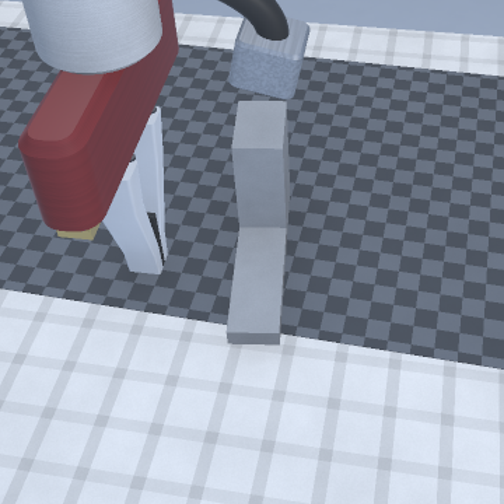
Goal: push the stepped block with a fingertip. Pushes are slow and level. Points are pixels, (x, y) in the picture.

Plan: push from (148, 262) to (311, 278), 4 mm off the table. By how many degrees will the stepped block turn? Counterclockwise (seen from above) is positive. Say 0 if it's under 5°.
47
